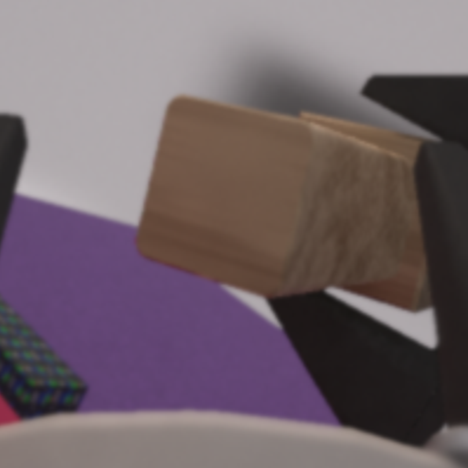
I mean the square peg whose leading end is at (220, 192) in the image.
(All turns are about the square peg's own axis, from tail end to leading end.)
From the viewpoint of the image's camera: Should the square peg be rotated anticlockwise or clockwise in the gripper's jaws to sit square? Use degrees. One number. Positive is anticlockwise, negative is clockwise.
-17

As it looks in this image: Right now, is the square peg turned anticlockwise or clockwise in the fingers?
anticlockwise

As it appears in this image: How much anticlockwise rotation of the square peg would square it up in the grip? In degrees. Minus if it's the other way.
-17

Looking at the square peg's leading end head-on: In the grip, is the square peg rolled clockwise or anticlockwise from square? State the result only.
anticlockwise
